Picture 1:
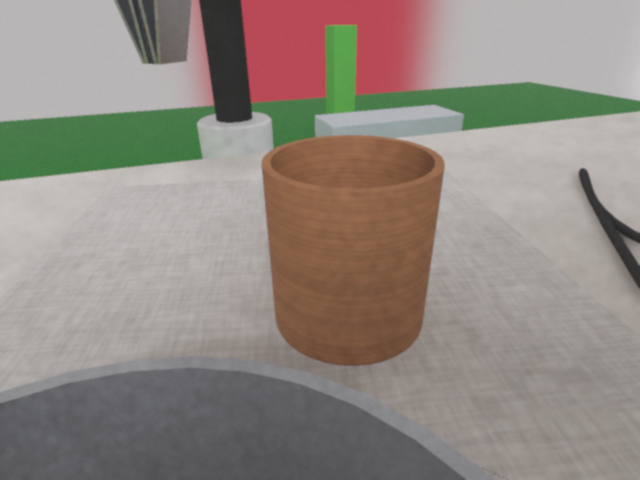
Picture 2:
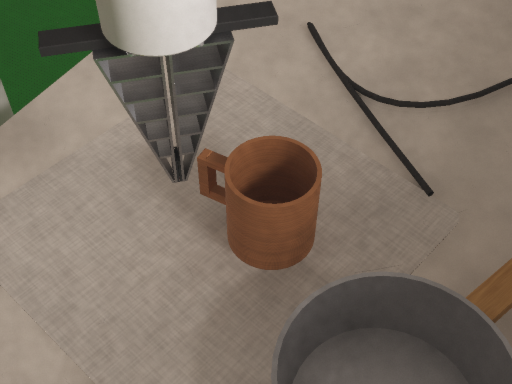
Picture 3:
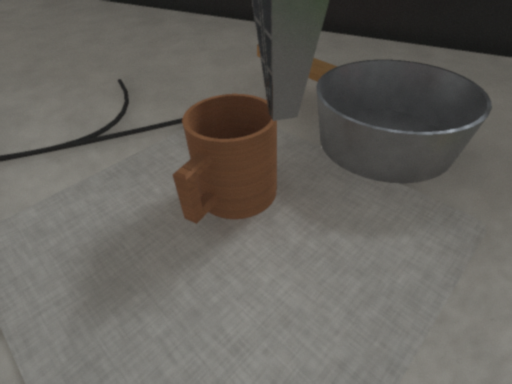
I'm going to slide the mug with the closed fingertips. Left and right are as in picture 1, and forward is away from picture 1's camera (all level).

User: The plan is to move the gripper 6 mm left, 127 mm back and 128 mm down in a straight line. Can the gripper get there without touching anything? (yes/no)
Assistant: no
